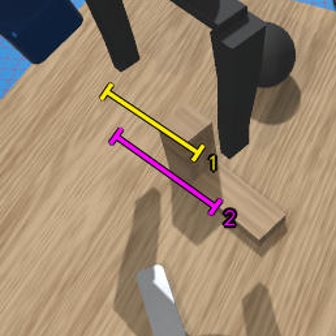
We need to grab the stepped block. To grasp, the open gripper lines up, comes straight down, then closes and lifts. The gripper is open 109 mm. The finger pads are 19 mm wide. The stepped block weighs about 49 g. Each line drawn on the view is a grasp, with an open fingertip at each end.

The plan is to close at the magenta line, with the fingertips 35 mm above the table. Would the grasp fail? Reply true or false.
true
